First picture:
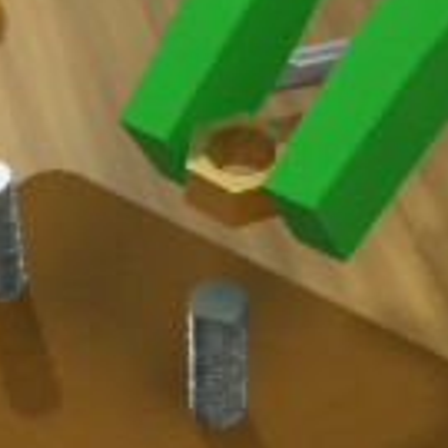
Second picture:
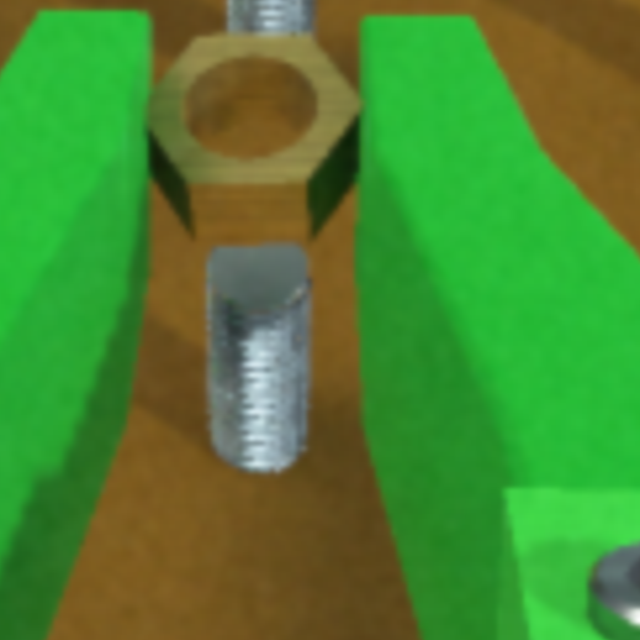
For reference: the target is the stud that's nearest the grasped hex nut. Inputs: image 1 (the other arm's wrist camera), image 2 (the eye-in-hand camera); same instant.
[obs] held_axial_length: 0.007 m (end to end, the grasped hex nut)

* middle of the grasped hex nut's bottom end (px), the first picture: (237, 189)
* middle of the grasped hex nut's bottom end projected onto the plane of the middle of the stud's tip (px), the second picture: (257, 315)
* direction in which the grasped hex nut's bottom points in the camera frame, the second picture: [0.10, 0.68, 0.73]
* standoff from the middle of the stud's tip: 16.5 mm
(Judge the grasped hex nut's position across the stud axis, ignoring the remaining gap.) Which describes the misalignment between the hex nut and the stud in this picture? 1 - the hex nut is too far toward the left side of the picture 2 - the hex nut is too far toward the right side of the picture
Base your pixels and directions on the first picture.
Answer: 2
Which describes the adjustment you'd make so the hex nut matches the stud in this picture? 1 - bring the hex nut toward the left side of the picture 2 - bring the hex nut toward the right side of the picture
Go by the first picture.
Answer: 1
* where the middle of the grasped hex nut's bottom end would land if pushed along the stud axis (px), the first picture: (236, 278)
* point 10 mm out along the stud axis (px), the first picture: (217, 245)
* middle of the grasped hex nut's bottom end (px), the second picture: (256, 172)
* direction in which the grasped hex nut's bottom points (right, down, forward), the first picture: [0.05, 0.68, 0.73]
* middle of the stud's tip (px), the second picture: (258, 267)
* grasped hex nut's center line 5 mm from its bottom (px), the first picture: (239, 161)
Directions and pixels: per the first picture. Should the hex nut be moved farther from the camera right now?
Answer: No
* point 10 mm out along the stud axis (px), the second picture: (258, 182)
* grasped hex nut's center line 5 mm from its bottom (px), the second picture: (251, 124)
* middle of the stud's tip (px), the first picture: (217, 298)
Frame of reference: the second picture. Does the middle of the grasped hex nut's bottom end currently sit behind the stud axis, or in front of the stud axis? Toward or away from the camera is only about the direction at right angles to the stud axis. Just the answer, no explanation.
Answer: in front
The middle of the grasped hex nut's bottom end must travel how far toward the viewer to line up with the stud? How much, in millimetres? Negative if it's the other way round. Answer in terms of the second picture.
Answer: -4.4
